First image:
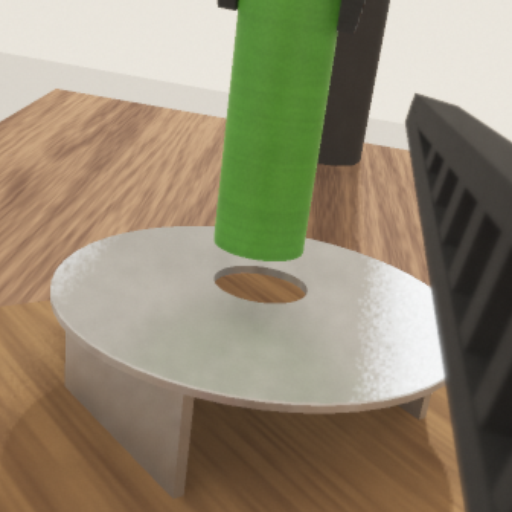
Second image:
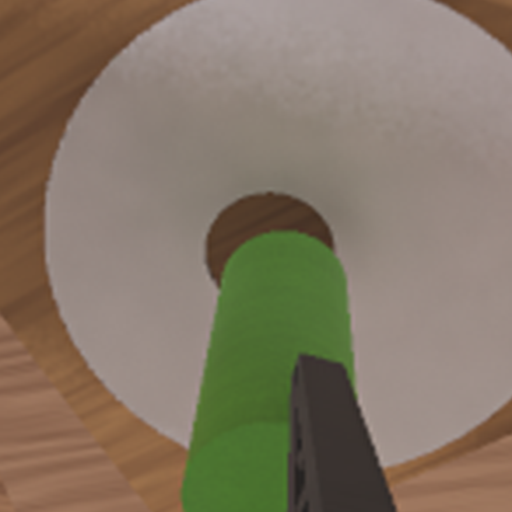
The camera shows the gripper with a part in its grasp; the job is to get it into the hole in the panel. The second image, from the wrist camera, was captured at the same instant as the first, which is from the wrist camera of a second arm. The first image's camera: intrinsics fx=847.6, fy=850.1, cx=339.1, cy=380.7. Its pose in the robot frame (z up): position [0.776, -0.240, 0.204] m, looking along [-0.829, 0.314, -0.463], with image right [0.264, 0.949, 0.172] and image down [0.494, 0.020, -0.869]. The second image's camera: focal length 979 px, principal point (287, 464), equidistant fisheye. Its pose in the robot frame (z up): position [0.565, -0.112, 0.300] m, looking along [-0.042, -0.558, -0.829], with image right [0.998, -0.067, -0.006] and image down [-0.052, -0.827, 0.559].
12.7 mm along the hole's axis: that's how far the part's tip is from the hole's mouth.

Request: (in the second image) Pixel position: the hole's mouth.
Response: (269, 253)

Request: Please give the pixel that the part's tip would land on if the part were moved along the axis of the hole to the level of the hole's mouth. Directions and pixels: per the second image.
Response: (284, 265)

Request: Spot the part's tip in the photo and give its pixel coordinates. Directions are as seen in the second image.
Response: (284, 289)

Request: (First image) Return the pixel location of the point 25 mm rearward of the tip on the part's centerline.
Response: (270, 154)

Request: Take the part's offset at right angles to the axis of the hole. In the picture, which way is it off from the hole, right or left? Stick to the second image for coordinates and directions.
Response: right

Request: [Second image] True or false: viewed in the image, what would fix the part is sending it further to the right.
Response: False

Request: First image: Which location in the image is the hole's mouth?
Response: (261, 283)

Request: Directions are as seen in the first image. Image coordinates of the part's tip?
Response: (258, 244)

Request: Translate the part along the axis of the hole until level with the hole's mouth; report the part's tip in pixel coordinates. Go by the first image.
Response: (253, 287)

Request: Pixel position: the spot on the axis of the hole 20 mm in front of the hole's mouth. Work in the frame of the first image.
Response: (270, 216)

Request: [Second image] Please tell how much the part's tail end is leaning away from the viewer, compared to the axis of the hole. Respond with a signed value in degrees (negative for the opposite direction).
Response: 0

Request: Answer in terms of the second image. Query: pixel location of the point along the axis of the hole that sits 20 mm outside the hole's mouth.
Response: (267, 292)

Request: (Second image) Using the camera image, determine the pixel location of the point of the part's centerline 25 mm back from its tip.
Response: (281, 347)

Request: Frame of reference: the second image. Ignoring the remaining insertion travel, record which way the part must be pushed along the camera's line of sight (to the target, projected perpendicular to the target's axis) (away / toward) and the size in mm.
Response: Toward, 2.5 mm

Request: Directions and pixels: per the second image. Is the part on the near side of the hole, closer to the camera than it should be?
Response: No

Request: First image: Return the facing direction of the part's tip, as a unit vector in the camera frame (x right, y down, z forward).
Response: [-0.17, 0.88, 0.45]
